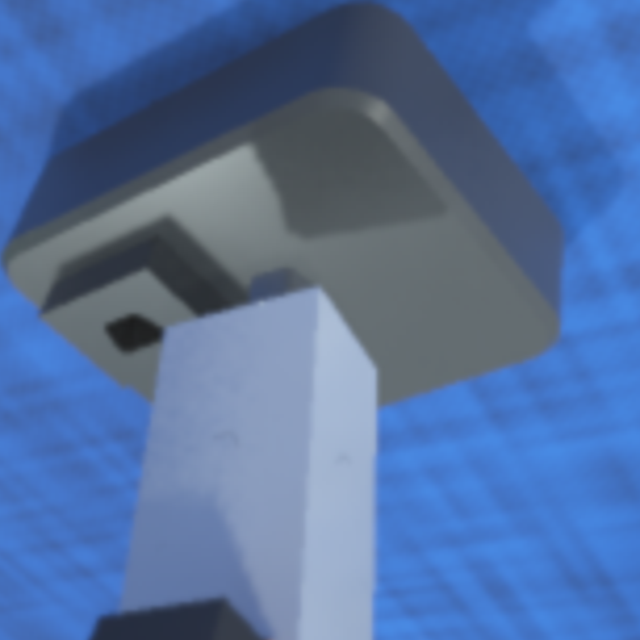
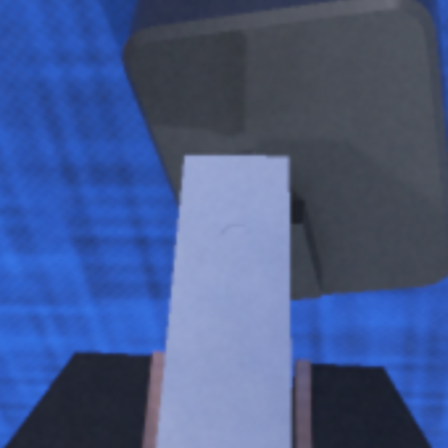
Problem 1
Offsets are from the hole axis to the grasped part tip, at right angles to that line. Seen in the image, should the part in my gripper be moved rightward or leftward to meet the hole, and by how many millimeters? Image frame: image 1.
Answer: Leftward, 12 mm
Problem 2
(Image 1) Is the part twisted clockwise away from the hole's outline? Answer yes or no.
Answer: Yes
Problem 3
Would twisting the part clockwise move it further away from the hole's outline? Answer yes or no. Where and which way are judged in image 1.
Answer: Yes
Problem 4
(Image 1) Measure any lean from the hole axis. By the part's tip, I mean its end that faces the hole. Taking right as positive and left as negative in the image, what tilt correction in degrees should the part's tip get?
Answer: 7°
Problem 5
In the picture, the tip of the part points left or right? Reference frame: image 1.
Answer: left
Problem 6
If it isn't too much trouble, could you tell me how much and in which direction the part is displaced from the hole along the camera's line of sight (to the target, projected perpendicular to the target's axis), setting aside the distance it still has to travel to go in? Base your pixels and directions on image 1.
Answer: 14 mm toward the camera
